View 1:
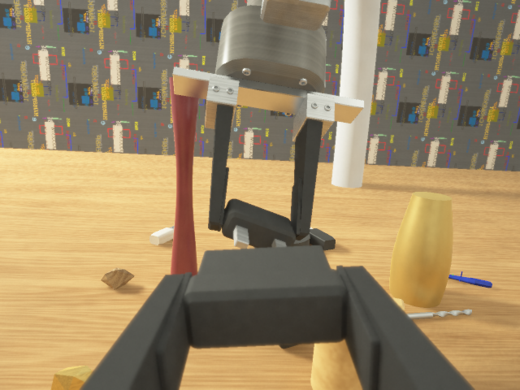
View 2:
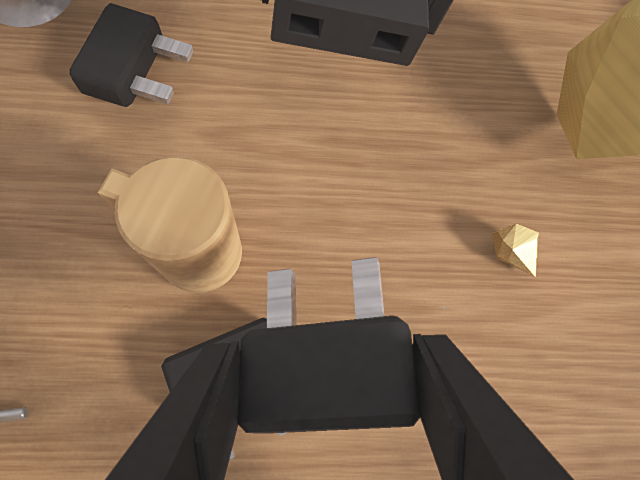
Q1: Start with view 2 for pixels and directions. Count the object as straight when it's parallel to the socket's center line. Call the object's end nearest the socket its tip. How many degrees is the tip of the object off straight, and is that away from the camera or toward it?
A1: 5°, away from the camera

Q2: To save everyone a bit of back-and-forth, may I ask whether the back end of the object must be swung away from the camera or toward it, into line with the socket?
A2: Away

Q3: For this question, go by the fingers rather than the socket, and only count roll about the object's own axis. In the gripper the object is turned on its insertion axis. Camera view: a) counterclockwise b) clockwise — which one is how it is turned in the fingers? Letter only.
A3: a

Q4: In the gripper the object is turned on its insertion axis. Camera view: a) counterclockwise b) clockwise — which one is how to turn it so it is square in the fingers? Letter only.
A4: b

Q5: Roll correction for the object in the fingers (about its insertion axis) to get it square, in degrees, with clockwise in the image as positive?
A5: 14°

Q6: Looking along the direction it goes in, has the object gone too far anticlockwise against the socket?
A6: Yes

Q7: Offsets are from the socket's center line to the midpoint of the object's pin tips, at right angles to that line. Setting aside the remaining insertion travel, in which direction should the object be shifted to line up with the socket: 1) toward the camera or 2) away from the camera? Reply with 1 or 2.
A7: 1

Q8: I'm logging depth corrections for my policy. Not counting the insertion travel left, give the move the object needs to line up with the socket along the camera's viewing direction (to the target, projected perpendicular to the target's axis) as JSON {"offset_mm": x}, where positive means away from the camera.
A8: {"offset_mm": -20}

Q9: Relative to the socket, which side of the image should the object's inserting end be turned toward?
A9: Right

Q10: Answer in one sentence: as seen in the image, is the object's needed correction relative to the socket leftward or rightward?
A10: Its needed correction is rightward.

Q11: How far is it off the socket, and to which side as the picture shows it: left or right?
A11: 4 mm to the left

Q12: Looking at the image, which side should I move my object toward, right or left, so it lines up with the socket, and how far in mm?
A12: Right, 4 mm
